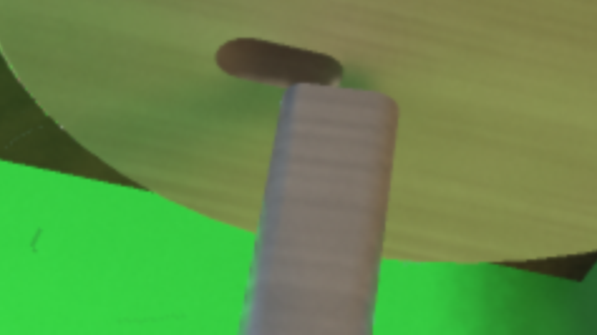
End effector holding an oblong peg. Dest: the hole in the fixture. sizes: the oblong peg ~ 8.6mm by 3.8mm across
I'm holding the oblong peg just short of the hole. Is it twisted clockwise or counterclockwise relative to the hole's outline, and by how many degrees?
Counterclockwise, 18 degrees.

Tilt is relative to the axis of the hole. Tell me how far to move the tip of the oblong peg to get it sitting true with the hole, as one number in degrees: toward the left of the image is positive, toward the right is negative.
7°

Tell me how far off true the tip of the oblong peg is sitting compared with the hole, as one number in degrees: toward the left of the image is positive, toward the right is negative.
-7°

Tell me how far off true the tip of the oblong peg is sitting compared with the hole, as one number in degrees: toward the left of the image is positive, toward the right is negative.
-7°

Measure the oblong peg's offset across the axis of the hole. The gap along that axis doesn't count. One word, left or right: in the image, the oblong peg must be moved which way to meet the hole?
left

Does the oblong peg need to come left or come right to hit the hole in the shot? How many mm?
Left, 4.5 mm

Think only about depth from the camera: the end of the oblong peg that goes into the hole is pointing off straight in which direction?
Away from the camera
